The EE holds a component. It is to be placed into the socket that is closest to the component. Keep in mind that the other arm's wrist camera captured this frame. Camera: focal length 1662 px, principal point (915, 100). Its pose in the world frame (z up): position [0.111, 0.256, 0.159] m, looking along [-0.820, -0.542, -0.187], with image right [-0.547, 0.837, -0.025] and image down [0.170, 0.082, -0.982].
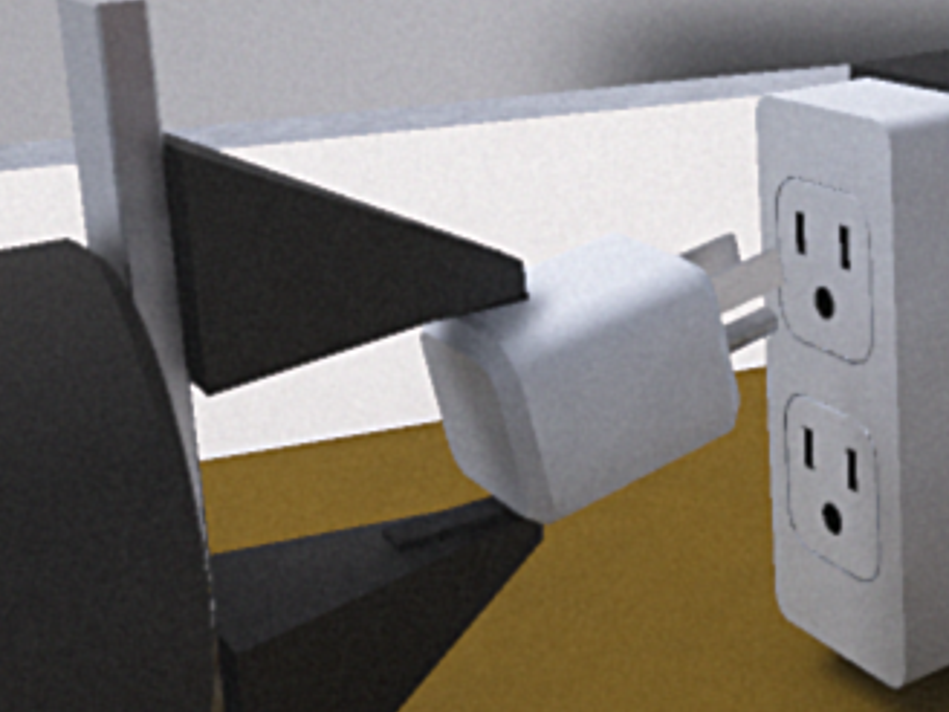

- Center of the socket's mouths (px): (823, 269)
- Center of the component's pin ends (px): (765, 285)
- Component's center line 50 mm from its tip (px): (487, 414)
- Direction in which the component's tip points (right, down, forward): [0.76, -0.32, 0.57]
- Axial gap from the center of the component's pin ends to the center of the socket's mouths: 12.4 mm
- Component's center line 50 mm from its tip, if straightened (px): (478, 356)
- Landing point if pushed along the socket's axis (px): (826, 270)
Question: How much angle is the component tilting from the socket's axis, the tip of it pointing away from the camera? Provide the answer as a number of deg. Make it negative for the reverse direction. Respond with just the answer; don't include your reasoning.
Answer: -3.9
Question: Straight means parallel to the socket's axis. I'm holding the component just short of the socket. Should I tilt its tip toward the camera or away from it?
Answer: Away from the camera.
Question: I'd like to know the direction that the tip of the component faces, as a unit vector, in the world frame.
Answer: [-0.93, 0.30, 0.19]
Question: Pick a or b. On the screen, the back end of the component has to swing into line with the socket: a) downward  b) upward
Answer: b
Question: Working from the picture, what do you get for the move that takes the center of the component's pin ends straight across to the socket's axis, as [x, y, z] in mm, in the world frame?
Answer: [-0.3, -0.9, -0.1]
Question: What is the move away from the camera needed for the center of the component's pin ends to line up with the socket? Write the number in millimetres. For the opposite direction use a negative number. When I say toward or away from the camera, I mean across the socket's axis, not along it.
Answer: 0.9
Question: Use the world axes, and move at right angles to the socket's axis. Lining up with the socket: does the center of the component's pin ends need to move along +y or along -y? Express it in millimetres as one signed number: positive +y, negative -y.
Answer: -0.9
